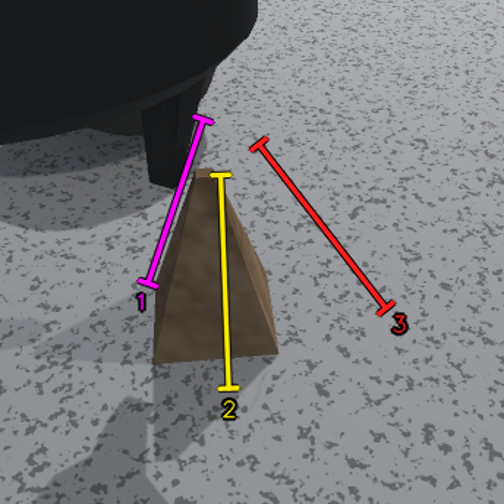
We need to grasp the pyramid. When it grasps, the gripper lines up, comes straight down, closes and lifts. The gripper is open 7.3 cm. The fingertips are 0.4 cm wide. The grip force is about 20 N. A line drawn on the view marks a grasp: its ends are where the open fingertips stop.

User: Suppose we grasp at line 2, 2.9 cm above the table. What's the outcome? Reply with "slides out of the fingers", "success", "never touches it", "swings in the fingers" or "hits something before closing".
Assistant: success
